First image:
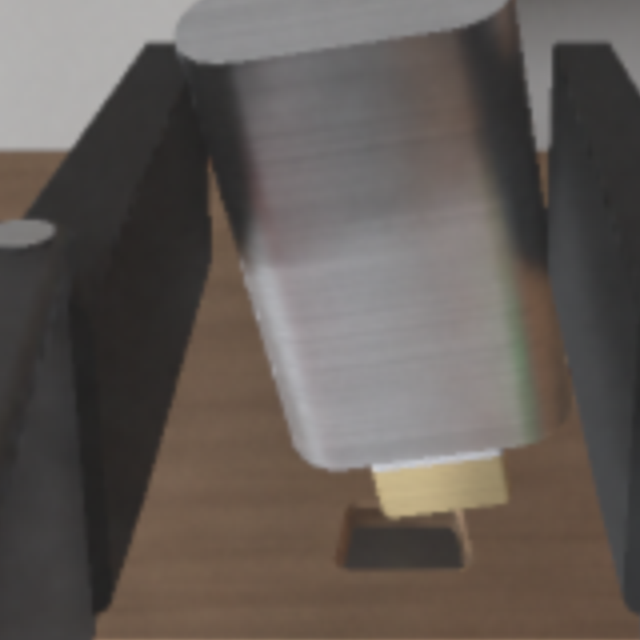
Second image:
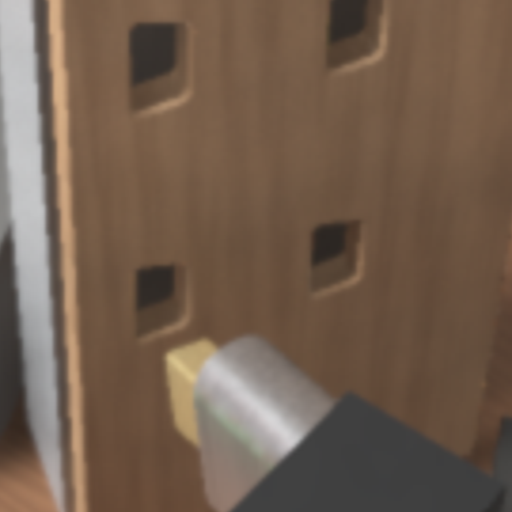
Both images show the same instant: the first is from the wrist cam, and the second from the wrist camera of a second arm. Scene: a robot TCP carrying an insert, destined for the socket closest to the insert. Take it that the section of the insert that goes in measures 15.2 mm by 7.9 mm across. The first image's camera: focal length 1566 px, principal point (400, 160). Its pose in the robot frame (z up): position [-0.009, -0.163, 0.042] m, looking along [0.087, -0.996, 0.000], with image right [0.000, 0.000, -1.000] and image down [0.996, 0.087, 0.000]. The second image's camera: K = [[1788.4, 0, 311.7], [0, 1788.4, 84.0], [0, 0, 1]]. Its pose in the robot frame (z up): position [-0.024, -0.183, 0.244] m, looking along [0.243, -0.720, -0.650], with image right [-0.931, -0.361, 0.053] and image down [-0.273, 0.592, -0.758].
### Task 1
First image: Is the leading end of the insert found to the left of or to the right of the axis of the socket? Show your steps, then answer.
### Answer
Leading end at (447, 486), socket at (403, 535)
Gap along the axis ≈ 11.9 mm
Pushed straight in, it lands at (445, 529)
Its miss has a component of 41.0 px right
Scale that way ≈ 8.12 px/mm
Offset = 41.0 / 8.12 = 5.0 mm
Final answer: right

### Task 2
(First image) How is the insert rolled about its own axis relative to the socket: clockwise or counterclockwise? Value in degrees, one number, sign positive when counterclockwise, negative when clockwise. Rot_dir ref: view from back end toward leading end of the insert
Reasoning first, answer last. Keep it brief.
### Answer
Across its leading end, its midline runs from (387, 493) to (507, 478)
Matched to the socket, that would run from (387, 491) to (507, 480)
So it's rolled about 3° counterclockwise
Final answer: +3

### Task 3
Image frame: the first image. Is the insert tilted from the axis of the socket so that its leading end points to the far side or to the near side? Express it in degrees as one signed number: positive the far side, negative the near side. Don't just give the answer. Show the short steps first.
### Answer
If it were straight, the insert would be seen about 26° from end-on
It's seen about 42° from end-on
Its back end leans 42 - 26 = 16° to the far side, so its leading end points to the near side
Final answer: -16

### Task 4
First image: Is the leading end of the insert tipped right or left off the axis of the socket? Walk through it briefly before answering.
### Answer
Leading end at (447, 486)
50 mm back along its center line: (373, 147)
If it were straight, that would be at (460, 243)
The difference has a component of 91.1 px left
At about 10.49 px/mm, that's 91.1 / 10.49 = 8.7 mm
Its back end leans asin(8.7 / 50) = 10° that way, so its leading end points right
Final answer: right

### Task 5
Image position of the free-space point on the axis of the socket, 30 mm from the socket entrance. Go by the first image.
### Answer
(404, 418)

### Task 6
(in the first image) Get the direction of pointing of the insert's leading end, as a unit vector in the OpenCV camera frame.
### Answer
[0.16, 0.79, 0.59]

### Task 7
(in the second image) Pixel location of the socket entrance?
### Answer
(161, 301)

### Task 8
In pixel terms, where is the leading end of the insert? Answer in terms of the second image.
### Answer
(191, 379)

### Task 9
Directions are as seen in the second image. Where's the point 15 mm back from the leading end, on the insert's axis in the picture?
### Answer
(249, 434)

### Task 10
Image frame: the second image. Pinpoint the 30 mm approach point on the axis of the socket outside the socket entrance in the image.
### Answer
(226, 452)

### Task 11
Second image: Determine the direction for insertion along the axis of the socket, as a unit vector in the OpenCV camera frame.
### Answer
[-0.37, -0.62, 0.69]

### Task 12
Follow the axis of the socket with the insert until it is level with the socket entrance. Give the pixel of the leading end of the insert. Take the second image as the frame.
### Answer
(166, 322)

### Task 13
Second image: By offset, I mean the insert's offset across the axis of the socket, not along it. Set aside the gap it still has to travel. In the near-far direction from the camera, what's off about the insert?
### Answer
It's too far from the camera.

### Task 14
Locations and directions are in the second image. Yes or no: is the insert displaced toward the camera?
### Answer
No
